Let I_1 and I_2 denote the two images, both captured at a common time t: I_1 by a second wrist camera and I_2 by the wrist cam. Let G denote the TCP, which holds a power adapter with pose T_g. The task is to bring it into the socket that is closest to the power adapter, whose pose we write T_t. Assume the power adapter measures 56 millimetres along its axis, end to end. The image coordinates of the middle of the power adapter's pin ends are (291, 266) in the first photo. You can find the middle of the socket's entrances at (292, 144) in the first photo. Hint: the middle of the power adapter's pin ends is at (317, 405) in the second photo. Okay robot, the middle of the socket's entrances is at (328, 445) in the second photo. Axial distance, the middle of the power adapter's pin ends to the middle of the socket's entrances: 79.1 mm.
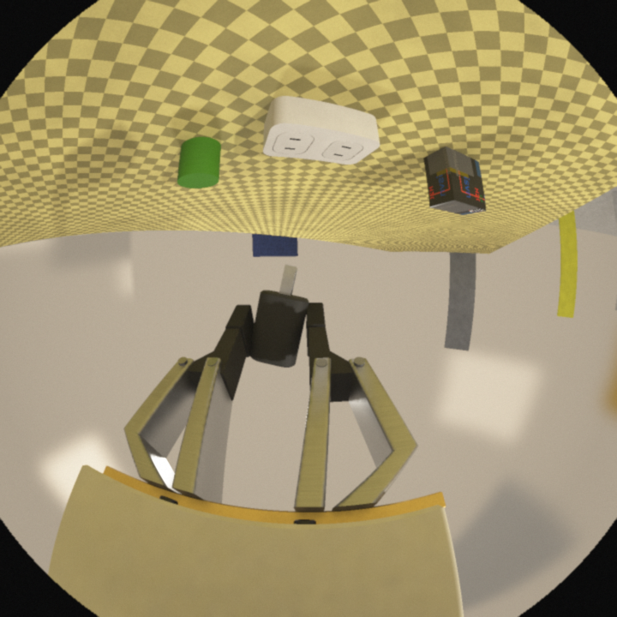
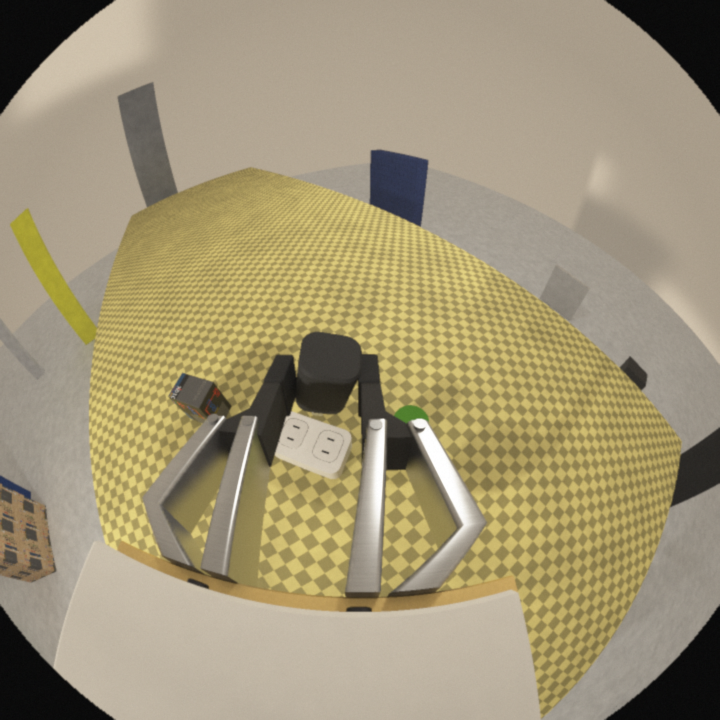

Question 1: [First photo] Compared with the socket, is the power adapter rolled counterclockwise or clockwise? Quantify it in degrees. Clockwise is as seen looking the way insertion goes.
Counterclockwise, 19°
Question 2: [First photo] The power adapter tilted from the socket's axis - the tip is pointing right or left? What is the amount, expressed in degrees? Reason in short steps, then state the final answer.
Tip at (291, 266)
50 mm back along its center line: (274, 349)
If it were straight, that would be at (295, 349)
The difference has a component of 20.4 px left
At about 1.65 px/mm, that's 20.4 / 1.65 = 12.4 mm
Its rear end leans asin(12.4 / 50) = 14° that way, so its tip points right
So: Right, 14°
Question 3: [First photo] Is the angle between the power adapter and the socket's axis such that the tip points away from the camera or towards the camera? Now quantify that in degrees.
Away, 4°
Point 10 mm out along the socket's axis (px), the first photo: (292, 157)
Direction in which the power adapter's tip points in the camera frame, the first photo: [0.21, -0.97, -0.10]
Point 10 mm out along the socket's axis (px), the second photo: (326, 441)
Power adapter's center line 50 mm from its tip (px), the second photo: (329, 361)
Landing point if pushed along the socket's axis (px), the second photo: (330, 448)
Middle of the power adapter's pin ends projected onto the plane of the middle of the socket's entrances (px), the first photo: (288, 142)
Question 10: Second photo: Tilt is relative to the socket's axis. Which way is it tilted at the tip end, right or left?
left
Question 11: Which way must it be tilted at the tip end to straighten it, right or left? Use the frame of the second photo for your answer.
right
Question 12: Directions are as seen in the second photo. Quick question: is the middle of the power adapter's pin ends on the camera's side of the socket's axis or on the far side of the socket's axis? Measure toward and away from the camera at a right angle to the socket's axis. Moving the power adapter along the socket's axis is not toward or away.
Camera's side
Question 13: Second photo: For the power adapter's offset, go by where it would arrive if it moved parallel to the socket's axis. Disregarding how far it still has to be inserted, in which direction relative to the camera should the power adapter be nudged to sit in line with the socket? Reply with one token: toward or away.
away
